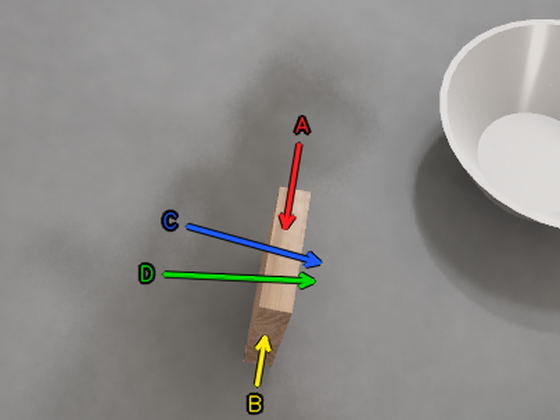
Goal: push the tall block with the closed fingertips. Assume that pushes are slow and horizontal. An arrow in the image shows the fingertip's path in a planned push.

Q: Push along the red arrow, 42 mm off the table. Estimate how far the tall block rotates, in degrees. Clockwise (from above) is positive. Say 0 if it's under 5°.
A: 0
